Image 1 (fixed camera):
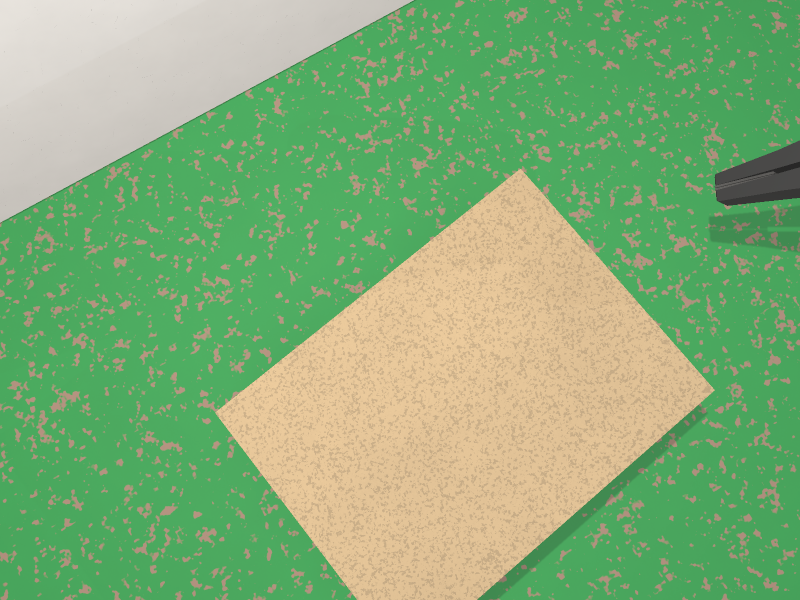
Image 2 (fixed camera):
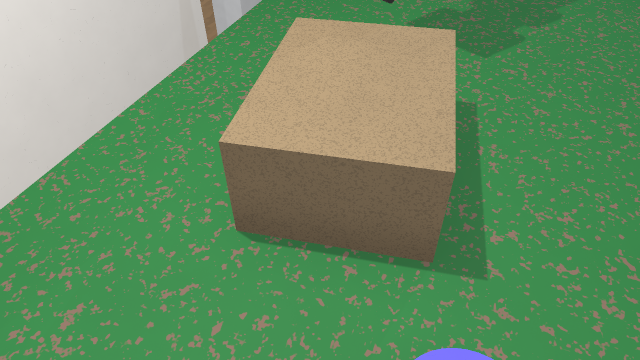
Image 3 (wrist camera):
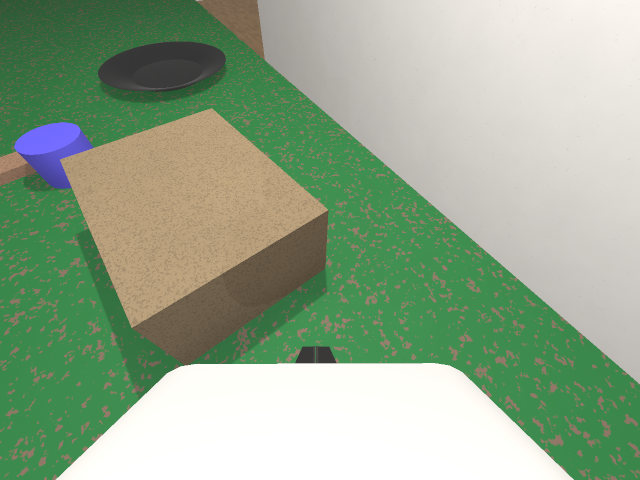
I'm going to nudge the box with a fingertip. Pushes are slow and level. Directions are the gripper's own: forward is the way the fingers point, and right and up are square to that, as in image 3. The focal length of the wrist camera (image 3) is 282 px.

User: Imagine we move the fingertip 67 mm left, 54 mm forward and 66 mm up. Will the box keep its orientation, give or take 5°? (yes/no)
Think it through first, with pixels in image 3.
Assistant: The push goes from [315, 356] to [216, 224].
In image 3, it goes mostly up.
The center of mass is at [200, 217]. Projected to the push's height, it's at [187, 188].
The push's line passes through the center of mass.
Pushing up, through the center of mass, slides it with almost no turn.
Answer: yes

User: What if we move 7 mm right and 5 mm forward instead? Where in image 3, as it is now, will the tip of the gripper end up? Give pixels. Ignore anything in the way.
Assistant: [328, 351]

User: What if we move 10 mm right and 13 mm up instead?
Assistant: [336, 330]

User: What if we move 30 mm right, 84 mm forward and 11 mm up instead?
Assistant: [354, 295]

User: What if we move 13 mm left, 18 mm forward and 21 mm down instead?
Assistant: [292, 379]

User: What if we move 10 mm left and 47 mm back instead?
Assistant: [285, 420]

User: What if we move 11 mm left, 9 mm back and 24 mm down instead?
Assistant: [292, 416]

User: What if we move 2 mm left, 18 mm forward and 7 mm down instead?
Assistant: [312, 354]

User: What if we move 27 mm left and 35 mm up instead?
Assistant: [259, 285]
